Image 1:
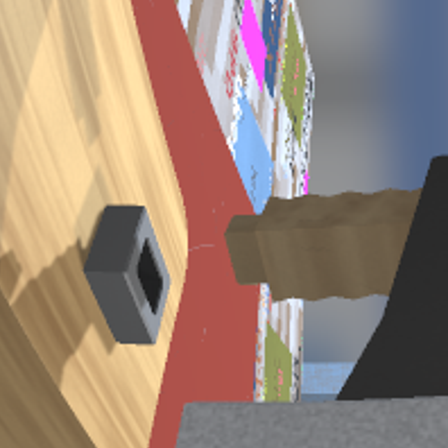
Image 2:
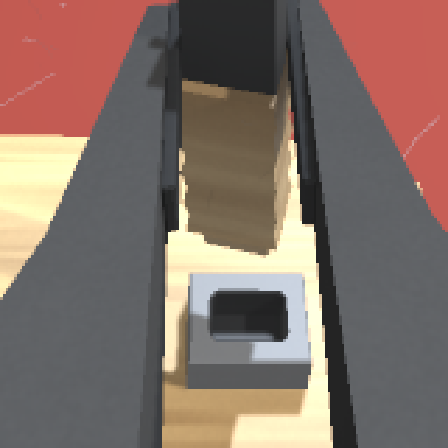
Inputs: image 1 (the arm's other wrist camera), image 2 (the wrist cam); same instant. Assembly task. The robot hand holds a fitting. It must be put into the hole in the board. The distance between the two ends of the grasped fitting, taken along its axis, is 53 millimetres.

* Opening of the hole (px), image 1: (150, 276)
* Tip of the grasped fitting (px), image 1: (234, 250)
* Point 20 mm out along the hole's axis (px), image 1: (274, 280)
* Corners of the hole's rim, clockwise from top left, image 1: (146, 236), (163, 282), (155, 316), (136, 270)
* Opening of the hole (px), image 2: (248, 315)
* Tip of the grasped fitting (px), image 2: (240, 232)
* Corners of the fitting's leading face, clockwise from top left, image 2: (214, 210), (275, 222), (267, 256), (204, 243)
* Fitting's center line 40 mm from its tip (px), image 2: (234, 37)
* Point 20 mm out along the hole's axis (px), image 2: (260, 231)
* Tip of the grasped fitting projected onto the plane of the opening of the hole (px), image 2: (234, 288)
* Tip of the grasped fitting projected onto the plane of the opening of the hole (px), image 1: (153, 247)

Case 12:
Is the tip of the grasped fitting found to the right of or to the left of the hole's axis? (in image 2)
Left

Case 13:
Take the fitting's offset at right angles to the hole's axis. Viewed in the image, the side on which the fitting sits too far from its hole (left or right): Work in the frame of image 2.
Left

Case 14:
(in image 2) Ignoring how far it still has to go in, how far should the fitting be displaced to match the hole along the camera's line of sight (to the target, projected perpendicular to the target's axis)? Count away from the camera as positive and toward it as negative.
-3.9 mm

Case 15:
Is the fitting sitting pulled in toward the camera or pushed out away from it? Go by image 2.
Pushed out away from the camera, 3.9 mm.

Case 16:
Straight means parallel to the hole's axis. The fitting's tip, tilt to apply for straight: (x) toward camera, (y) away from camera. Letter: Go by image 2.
x

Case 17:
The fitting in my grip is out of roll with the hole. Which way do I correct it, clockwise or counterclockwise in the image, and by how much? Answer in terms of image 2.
Counterclockwise, by 15.8°.

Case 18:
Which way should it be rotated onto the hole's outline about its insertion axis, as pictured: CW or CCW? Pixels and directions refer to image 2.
CCW

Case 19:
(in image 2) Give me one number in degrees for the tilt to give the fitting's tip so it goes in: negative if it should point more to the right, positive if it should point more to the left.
+5.3°

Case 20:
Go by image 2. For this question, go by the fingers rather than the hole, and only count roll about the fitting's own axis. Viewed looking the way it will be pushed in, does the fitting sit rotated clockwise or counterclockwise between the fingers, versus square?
clockwise

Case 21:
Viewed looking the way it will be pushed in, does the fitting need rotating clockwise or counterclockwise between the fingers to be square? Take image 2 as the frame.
counterclockwise
